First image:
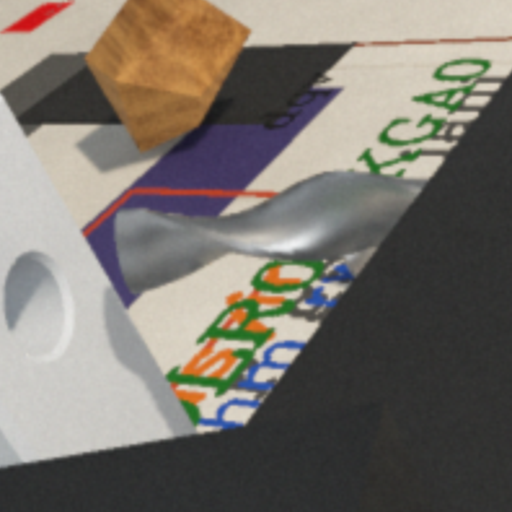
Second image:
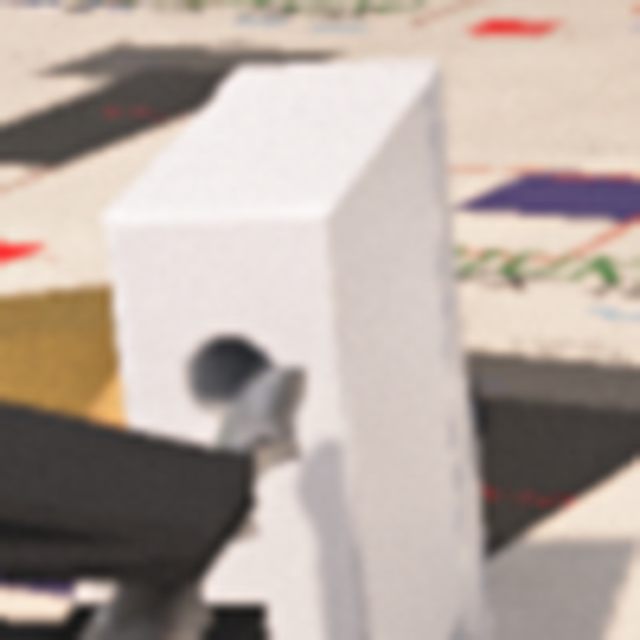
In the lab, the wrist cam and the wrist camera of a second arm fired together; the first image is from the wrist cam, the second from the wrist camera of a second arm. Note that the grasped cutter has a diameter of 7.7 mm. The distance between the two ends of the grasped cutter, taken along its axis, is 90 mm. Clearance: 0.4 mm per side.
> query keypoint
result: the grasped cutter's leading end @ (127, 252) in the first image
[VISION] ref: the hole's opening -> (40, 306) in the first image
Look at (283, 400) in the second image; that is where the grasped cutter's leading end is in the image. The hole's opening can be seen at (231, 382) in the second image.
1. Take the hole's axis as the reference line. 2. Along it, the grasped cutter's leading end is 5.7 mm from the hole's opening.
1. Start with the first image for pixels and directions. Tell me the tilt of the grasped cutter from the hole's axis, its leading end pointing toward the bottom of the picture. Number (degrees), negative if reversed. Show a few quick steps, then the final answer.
Leading end at (127, 252)
20 mm back along its center line: (342, 213)
If it were straight, that would be at (340, 208)
The difference has a component of 5.1 px toward the bottom of the picture
At about 11.39 px/mm, that's 5.1 / 11.39 = 0.4 mm
Its back end leans asin(0.4 / 20) = 1° that way, so its leading end points toward the top of the picture
Final answer: -1

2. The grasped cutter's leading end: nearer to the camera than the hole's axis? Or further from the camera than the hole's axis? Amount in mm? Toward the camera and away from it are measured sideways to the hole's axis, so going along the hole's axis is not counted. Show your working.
The first image: leading end at (127, 252), hole at (40, 306)
The second image: leading end at (283, 400), hole at (231, 382)
Let g be the gap along the axis, d the offset away from the first image's camera, and s the offset downward in the first image
s ≈ -3.1 mm
In the first image it looks 7.5 mm out along the axis: 0.84 g + 0.55 d + 0.01 s = 7.5
In the second image it looks 4.8 mm across the axis (right is positive): 0.99 d + 0.11 s = 4.8
Solving: g = 5.6 mm, d = 5.2 mm
Final answer: Further, 5.2 mm
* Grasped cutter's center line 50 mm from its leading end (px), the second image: (159, 609)
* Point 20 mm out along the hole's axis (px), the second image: (183, 450)
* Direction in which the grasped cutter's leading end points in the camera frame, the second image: [0.18, -0.32, 0.93]
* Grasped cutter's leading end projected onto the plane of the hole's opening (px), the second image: (296, 382)
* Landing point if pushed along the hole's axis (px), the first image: (68, 264)

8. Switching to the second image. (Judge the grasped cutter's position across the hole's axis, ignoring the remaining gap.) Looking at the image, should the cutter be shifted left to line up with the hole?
Yes
